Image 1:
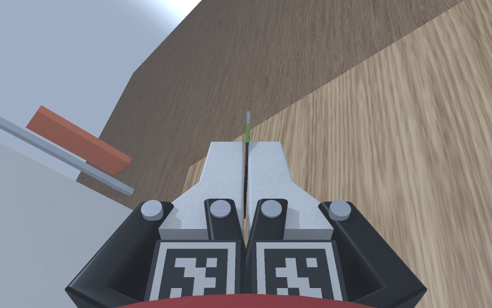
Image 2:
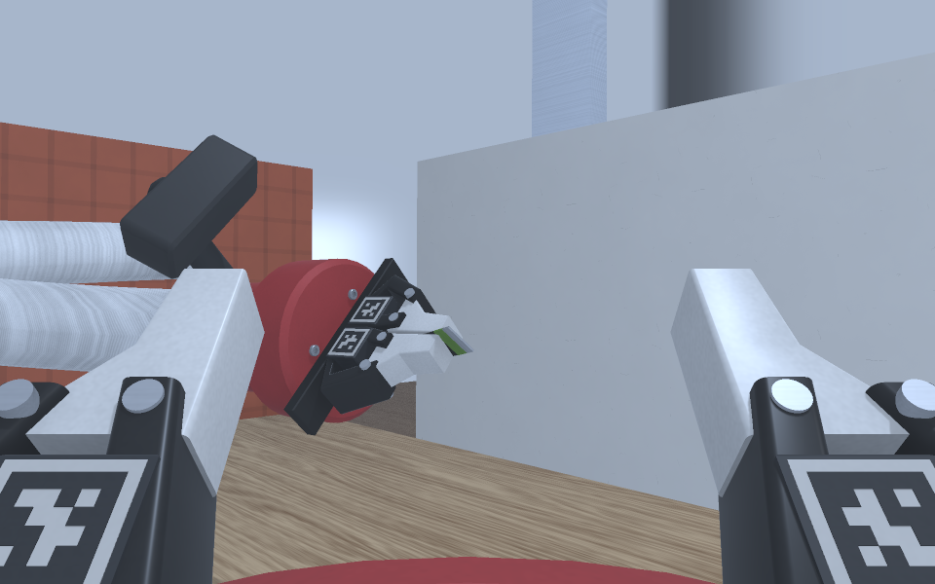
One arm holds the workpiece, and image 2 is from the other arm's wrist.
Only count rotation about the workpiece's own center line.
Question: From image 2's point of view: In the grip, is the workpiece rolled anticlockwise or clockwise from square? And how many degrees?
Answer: 0 deg

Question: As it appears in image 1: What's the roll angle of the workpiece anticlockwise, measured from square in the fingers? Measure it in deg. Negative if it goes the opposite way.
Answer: 0
